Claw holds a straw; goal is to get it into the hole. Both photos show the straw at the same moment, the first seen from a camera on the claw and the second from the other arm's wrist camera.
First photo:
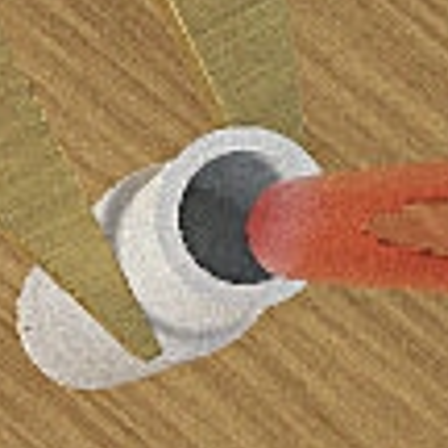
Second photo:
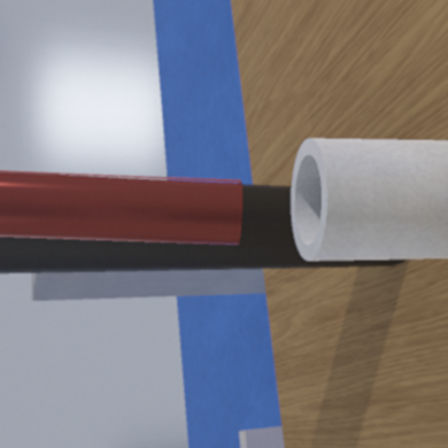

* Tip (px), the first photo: (298, 228)
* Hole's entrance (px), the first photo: (244, 217)
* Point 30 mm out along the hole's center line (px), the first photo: (308, 177)
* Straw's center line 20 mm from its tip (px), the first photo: (348, 228)
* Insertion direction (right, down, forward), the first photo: [-0.06, 0.05, 1.00]
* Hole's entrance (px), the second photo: (307, 199)
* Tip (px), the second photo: (239, 212)
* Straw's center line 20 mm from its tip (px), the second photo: (110, 207)
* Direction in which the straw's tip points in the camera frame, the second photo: [1.00, 0.04, 0.06]
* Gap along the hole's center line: 10.0 mm
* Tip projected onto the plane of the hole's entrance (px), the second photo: (300, 212)
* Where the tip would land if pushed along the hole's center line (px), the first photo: (278, 240)
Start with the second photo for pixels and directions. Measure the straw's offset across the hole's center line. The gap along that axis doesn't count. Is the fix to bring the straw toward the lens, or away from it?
Toward the lens, 3.6 mm.
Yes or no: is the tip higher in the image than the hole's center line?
No
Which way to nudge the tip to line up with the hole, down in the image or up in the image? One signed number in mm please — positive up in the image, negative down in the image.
1.9
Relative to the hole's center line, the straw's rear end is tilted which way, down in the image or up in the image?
Up
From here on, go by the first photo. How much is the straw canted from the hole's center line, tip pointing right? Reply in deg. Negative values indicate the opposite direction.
-1
